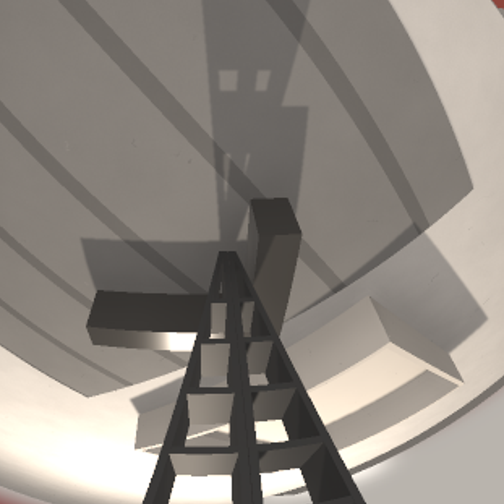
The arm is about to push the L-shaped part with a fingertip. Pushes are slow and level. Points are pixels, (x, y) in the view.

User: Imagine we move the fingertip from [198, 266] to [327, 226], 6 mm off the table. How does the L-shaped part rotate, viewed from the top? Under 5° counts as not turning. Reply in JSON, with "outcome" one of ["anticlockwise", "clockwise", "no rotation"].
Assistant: {"outcome": "clockwise"}
